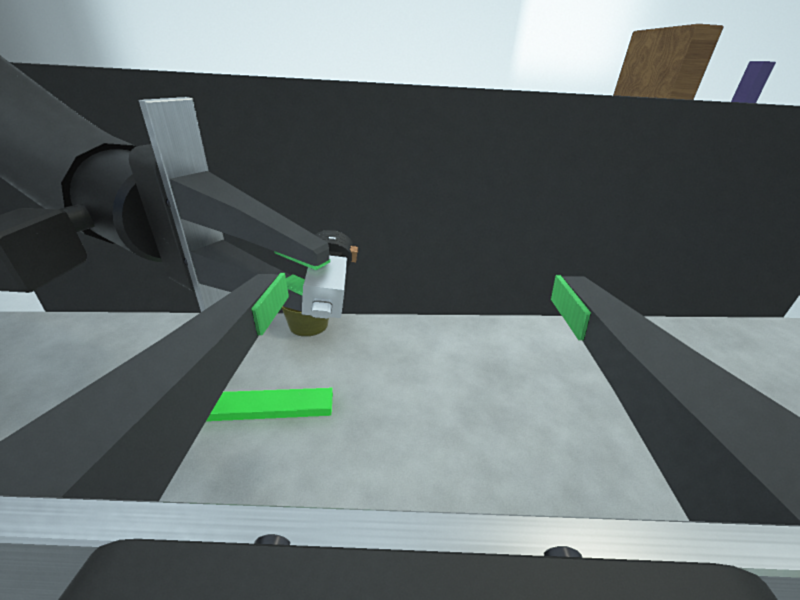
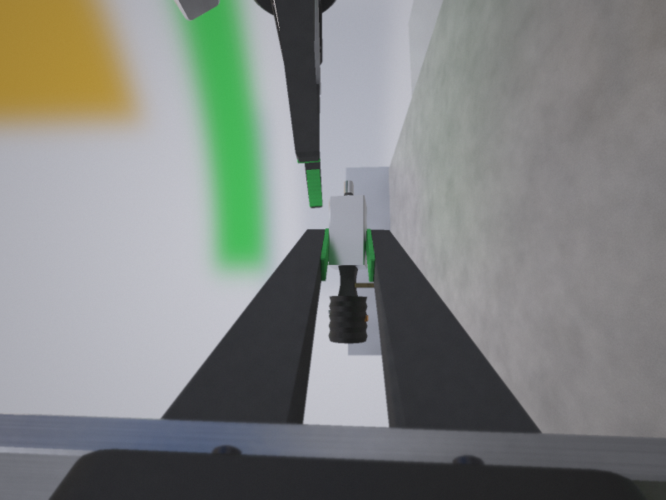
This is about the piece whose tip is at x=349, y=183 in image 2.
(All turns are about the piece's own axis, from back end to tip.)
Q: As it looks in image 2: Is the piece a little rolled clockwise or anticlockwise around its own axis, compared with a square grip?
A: Anticlockwise
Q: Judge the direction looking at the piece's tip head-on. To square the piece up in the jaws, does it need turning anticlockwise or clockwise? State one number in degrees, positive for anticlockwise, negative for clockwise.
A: 8
